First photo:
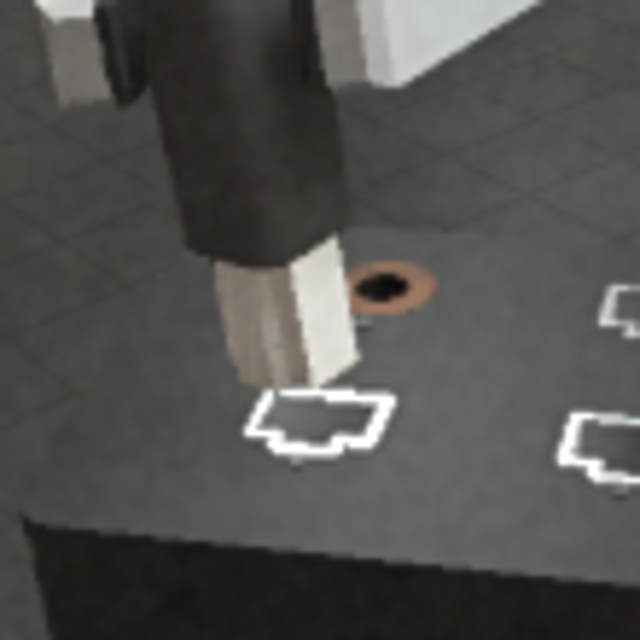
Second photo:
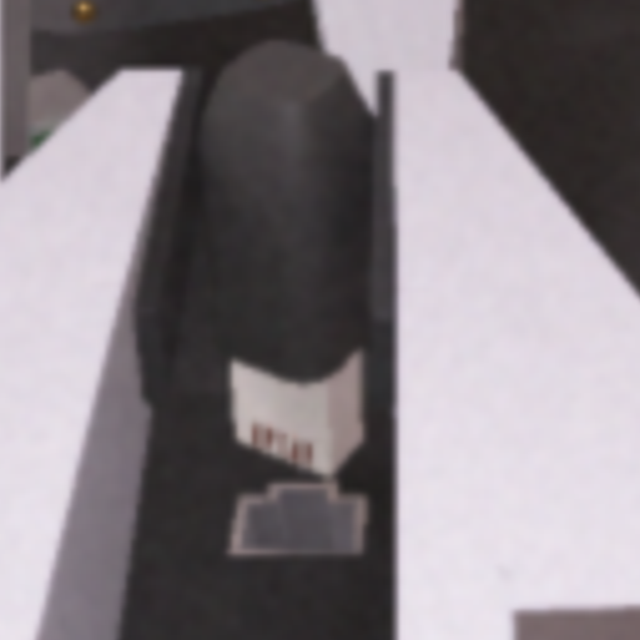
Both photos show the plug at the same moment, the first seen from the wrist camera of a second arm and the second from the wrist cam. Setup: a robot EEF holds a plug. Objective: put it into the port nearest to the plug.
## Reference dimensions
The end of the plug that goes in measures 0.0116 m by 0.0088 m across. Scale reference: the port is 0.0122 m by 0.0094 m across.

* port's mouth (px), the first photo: x=319, y=416
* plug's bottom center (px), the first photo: x=294, y=363
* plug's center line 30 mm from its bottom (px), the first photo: x=243, y=92
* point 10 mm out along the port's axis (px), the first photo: x=310, y=336
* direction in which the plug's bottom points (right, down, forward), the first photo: [0.10, 0.79, 0.61]
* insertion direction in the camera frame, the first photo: [0.02, 0.77, 0.63]
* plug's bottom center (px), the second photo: x=299, y=441
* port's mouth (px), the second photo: x=299, y=525
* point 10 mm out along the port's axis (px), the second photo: x=288, y=459
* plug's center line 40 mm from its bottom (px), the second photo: x=286, y=129
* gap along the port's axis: 9 mm
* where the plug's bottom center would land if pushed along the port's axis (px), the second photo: x=308, y=500
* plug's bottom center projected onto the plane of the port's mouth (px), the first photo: x=302, y=436
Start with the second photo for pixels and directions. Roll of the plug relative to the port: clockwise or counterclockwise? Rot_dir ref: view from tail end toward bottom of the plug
clockwise
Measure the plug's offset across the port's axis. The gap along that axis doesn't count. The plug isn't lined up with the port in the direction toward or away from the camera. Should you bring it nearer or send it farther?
Nearer
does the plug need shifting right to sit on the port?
no
